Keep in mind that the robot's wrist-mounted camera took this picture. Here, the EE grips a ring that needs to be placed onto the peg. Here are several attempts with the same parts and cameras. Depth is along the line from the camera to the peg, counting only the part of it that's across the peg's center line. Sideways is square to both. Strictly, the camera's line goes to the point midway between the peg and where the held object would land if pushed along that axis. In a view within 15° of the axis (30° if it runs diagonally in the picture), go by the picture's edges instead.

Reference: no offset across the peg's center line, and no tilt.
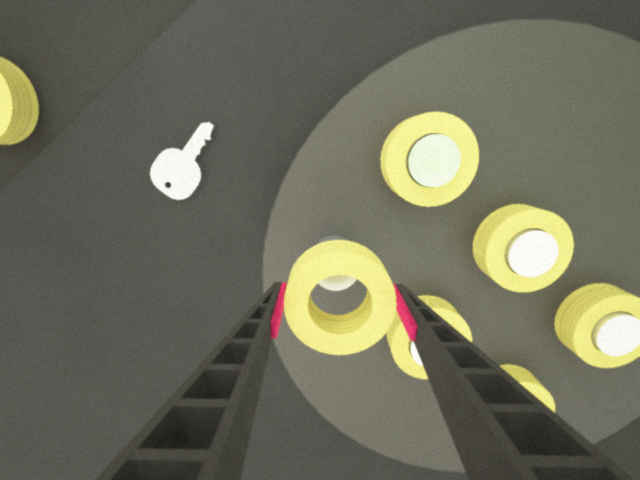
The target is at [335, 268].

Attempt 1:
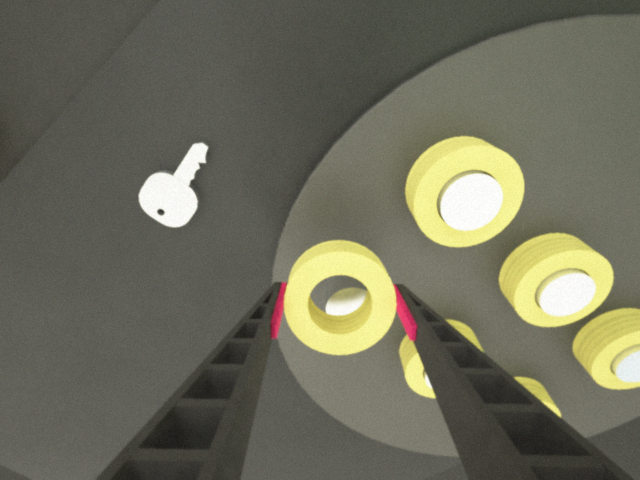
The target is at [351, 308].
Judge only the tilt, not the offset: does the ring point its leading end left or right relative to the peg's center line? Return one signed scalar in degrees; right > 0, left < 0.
-1
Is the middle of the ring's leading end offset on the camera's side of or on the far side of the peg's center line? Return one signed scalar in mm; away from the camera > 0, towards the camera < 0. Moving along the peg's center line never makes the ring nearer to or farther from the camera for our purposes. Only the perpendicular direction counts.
-16.7
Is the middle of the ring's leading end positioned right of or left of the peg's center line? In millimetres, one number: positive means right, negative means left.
-5.4

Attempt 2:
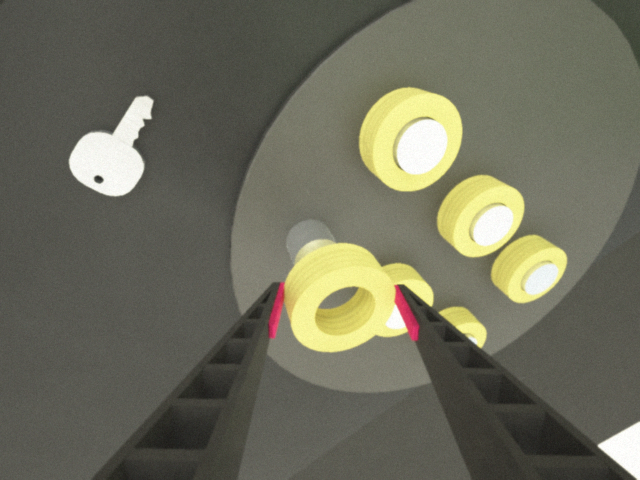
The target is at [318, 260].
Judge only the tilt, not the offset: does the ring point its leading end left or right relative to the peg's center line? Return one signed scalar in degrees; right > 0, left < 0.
0
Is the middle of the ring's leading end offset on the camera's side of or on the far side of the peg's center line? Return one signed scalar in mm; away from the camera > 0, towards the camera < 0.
-0.4
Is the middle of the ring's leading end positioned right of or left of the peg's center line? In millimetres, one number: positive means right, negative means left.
+0.5

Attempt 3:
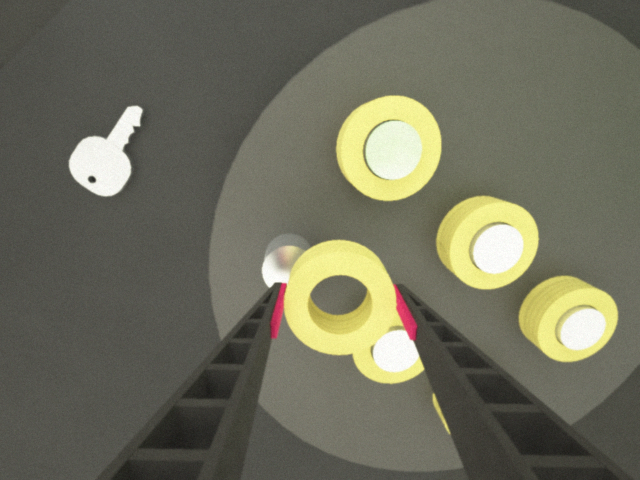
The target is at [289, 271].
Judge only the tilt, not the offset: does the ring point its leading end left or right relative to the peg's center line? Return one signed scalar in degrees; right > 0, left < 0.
+5
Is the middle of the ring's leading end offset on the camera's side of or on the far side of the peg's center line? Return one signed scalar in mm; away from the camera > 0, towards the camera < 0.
+7.9
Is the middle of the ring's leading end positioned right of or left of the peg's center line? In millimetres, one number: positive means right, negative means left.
+21.2

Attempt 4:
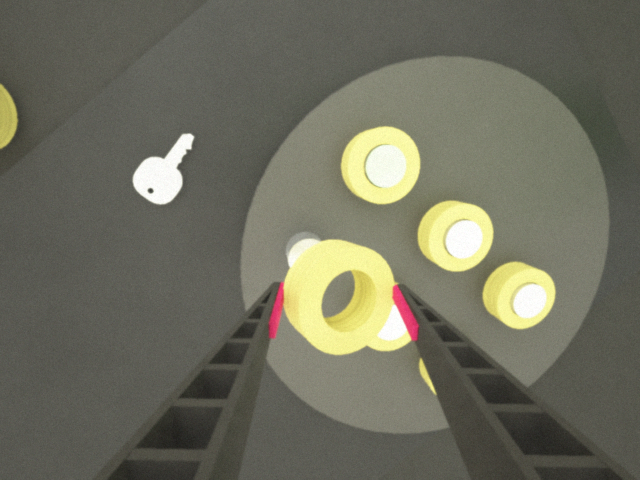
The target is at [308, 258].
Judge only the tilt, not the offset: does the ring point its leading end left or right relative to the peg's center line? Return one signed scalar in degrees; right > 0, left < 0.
-17
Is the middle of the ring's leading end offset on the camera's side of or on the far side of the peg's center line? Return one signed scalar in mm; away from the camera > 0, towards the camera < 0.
-1.7
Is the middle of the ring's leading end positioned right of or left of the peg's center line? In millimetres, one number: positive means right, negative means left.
+2.8

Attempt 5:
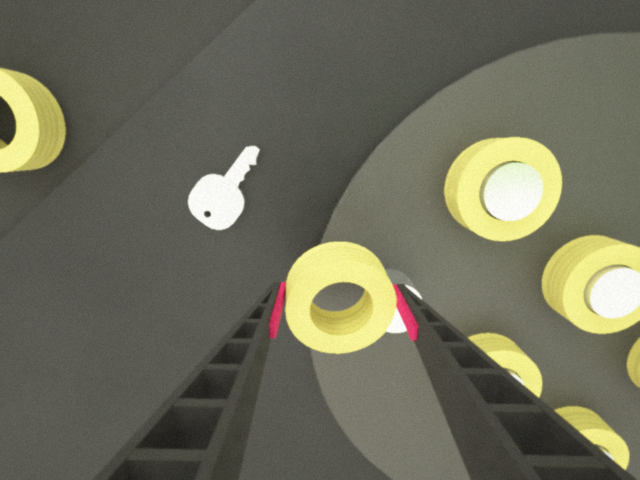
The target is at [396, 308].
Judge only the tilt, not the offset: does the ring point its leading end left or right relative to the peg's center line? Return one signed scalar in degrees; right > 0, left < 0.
-2
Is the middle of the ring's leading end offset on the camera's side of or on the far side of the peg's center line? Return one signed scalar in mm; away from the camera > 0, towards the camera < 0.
-20.7
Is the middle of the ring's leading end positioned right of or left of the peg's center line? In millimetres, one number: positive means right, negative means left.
-24.0

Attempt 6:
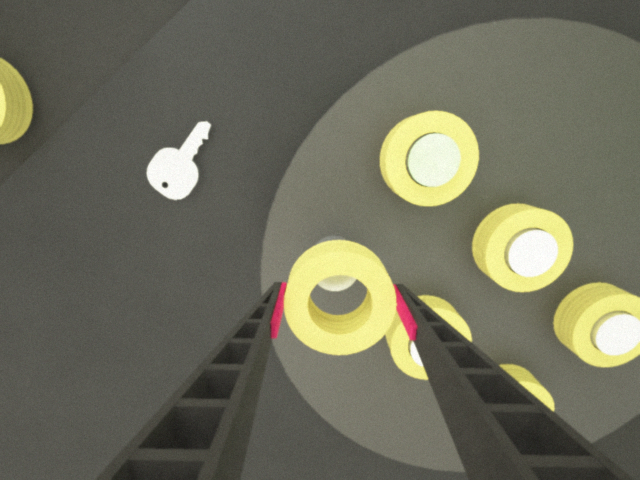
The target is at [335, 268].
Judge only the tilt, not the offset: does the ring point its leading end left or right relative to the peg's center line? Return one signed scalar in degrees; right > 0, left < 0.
+1
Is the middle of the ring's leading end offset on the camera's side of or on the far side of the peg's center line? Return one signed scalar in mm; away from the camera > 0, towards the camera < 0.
+0.3
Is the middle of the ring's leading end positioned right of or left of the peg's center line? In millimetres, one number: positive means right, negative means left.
+0.1

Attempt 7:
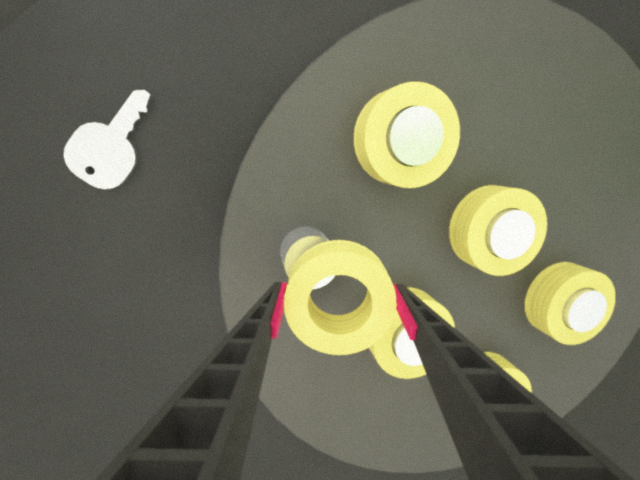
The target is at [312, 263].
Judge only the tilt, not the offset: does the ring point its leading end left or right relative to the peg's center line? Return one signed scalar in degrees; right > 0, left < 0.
+12
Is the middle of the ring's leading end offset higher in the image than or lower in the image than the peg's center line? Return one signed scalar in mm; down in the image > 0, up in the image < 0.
+11.4
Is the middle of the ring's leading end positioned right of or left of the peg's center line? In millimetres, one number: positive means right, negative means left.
+11.0
